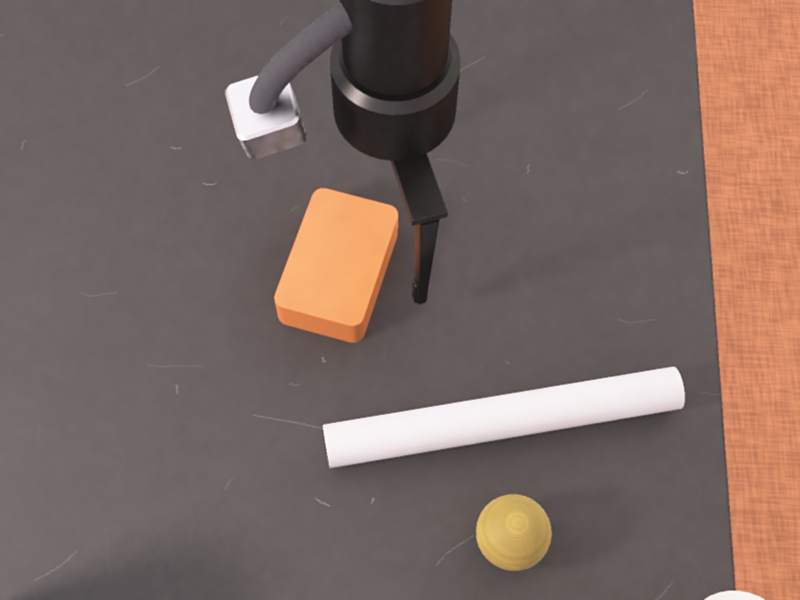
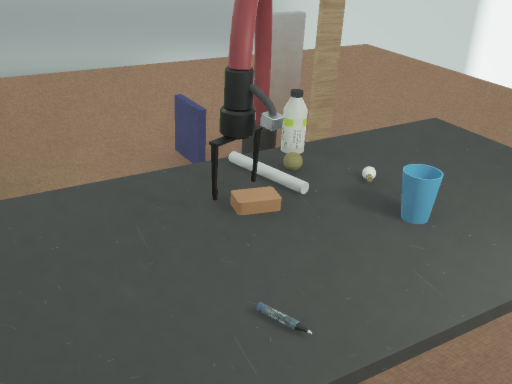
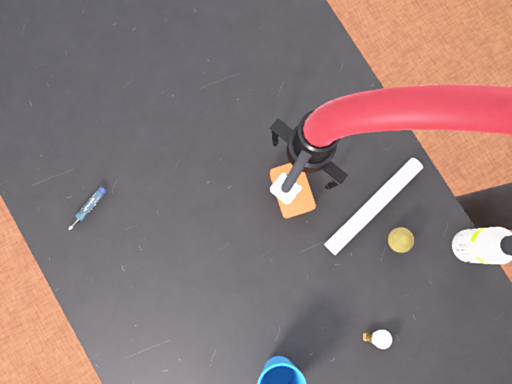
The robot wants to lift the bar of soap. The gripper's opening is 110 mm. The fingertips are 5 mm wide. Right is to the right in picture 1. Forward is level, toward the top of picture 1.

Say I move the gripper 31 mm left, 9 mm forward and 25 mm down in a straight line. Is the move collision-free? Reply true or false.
false
